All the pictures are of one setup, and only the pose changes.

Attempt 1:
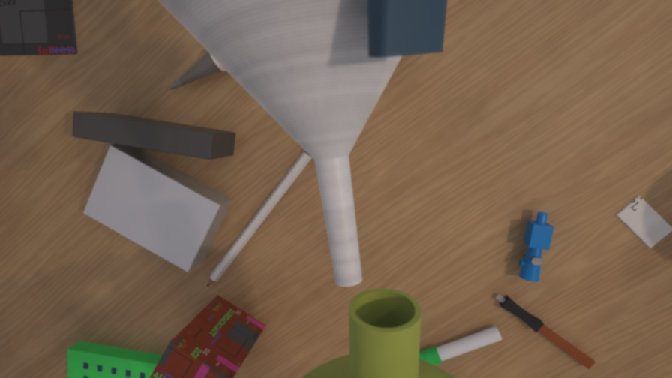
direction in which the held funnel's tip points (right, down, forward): [0.14, 0.98, 0.14]
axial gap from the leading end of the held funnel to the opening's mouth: 8 mm

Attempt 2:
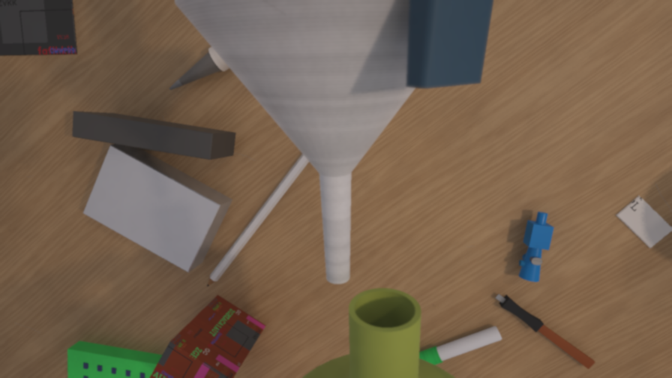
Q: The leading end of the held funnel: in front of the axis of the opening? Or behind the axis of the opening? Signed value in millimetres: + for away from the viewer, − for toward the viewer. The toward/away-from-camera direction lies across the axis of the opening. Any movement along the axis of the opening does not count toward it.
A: 11
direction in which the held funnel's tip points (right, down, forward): [0.02, 0.94, 0.34]
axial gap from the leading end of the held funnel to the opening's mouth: 2 mm

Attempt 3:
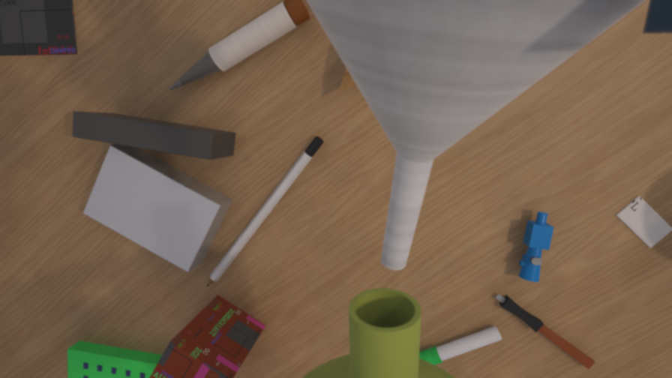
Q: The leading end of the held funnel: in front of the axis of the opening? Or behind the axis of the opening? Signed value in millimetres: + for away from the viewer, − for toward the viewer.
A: 6
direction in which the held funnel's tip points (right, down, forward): [-0.09, 0.85, 0.51]
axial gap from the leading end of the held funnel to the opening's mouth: 10 mm

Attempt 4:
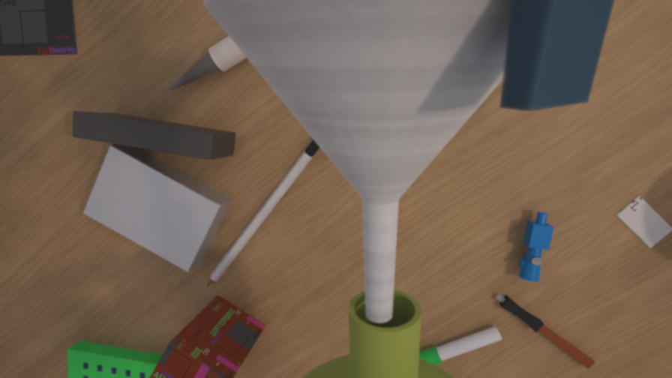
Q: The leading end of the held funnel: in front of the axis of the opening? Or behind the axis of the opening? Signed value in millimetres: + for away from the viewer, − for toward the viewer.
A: -3
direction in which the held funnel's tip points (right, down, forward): [0.02, 0.94, 0.33]
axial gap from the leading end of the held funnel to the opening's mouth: 0 mm

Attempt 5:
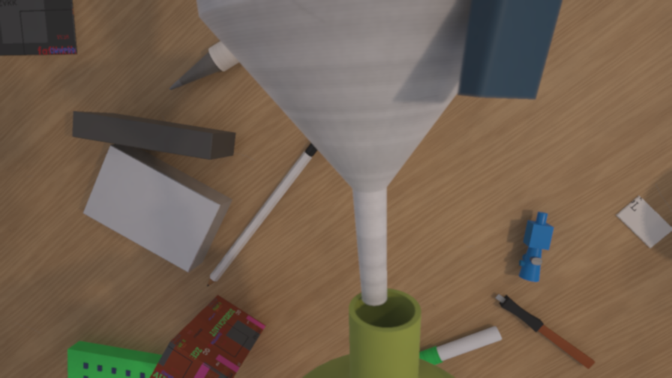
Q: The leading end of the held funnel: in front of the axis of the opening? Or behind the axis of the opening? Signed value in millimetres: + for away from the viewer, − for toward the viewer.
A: 4
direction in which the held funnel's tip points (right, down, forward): [0.07, 0.94, 0.32]
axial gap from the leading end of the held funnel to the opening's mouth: 0 mm

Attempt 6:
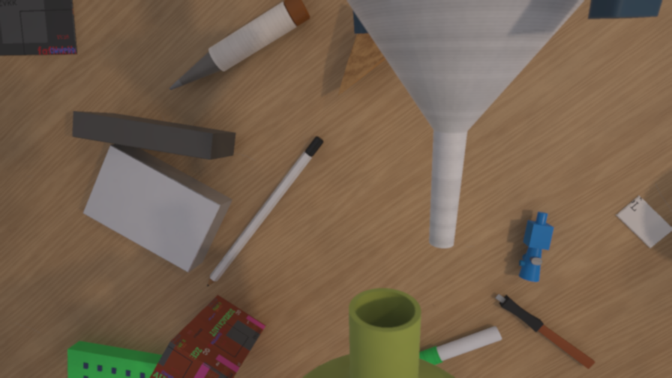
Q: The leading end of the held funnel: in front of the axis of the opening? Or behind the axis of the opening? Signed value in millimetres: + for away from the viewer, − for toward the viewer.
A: 15
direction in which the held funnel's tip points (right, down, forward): [0.01, 0.95, 0.31]
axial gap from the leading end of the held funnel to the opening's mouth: 11 mm

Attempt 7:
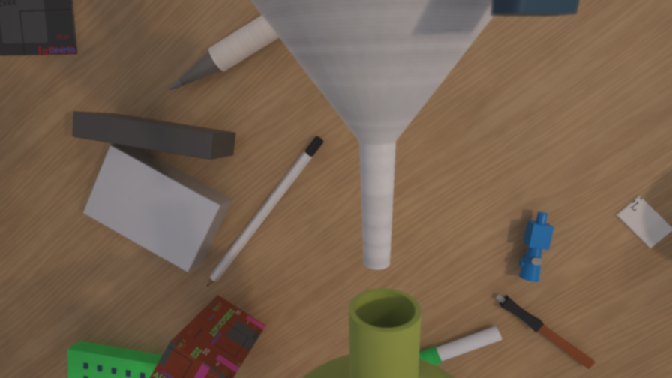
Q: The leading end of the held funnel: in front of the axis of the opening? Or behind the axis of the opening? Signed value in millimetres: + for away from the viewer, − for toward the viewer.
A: 2
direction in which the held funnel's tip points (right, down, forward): [0.03, 0.95, 0.33]
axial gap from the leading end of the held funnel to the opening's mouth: 11 mm

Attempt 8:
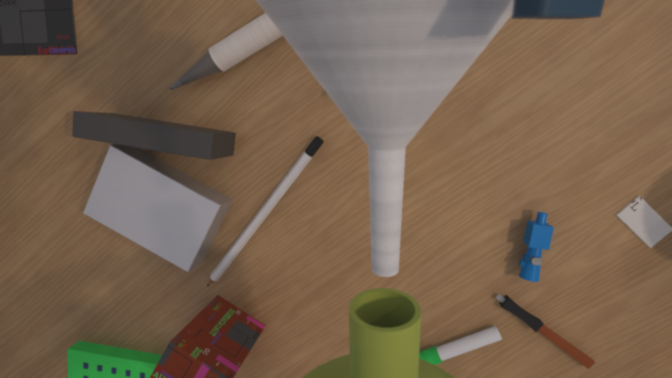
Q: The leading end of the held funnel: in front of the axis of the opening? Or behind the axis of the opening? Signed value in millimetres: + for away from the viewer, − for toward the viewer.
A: 0
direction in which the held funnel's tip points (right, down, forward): [0.03, 0.94, 0.33]
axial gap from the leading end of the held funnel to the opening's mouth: 11 mm
